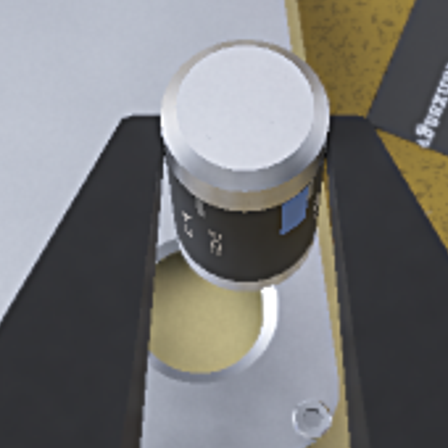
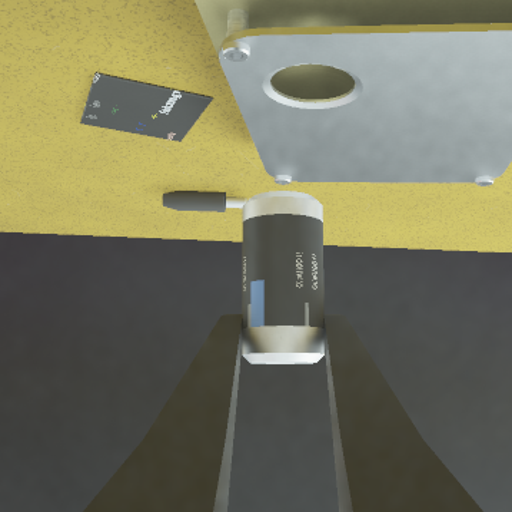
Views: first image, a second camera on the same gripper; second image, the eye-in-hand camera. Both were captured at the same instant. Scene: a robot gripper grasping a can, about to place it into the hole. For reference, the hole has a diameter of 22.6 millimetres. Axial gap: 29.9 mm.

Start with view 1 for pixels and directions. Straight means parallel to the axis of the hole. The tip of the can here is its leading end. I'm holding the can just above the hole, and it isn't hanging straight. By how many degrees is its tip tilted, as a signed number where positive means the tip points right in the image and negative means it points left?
3°

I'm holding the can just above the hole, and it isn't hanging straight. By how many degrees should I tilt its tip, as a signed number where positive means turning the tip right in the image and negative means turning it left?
-3°

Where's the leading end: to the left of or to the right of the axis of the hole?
right

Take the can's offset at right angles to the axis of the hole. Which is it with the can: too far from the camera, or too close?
Too far from the camera, 3.5 mm.
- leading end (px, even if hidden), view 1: [246, 229]
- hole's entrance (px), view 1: [199, 307]
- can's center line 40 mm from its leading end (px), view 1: [245, 116]
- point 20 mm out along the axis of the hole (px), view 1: [201, 269]
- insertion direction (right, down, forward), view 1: [-0.04, 0.41, 0.91]
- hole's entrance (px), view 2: [312, 87]
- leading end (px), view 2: [282, 200]
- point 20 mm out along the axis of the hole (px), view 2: [309, 161]
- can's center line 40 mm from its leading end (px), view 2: [283, 351]
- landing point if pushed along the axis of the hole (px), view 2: [287, 92]
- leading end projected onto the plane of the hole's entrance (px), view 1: [238, 290]
